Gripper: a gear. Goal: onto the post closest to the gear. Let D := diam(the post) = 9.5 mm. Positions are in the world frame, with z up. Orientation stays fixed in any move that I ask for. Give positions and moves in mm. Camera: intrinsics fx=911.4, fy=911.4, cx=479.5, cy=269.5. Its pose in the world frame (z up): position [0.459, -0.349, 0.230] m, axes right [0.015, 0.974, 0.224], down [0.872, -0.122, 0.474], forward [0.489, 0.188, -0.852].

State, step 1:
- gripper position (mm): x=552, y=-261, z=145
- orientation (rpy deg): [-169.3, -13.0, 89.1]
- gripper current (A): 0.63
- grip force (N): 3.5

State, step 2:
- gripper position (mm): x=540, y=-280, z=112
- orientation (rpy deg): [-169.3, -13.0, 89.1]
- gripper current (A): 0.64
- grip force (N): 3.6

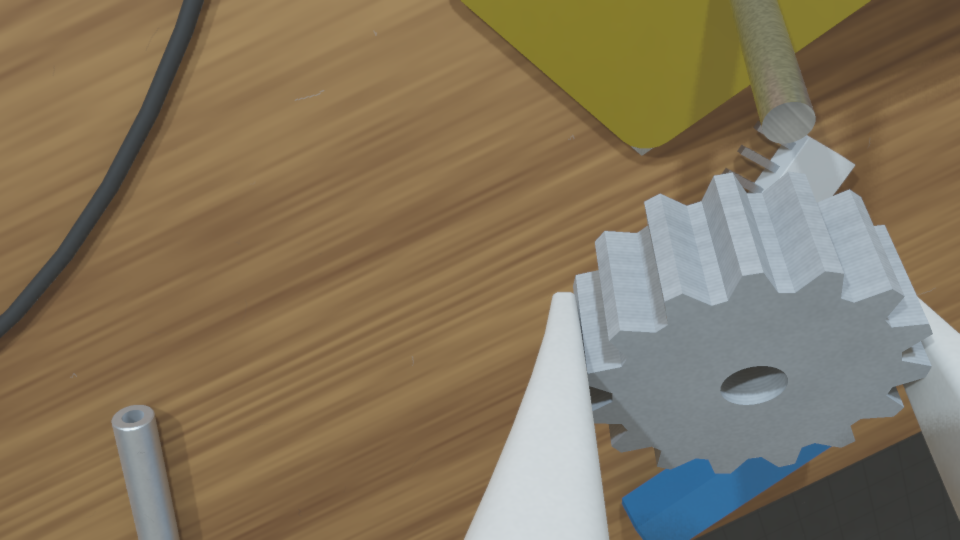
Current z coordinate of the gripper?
112 mm
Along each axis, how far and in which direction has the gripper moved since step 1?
x=-12, y=-19, z=-33
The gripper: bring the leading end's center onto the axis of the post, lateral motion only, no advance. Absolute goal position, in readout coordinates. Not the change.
x=531, y=-268, z=119
